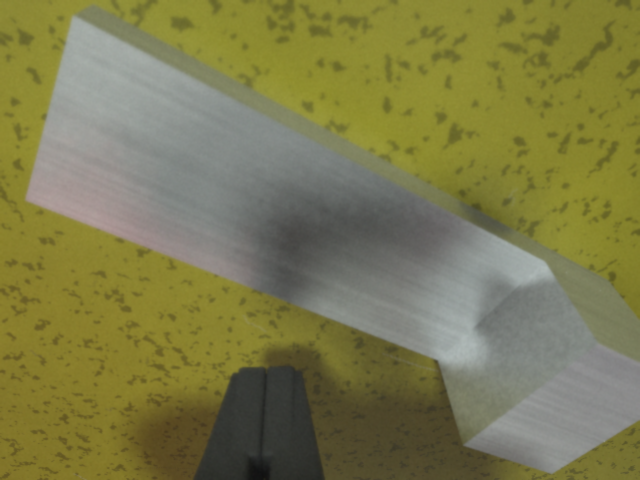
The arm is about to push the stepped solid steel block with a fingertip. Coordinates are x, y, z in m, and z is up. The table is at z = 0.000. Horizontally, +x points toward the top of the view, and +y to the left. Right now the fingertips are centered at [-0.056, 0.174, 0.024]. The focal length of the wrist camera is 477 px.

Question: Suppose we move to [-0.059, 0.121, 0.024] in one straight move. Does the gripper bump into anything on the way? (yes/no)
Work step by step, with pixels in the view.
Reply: Path of the gripper's tip: [268, 382] to [477, 384]
Height above the table: 0.024 m to 0.024 m
After 0.040 m, a finger hits the stepped solid steel block at [474, 438].
Answer: yes
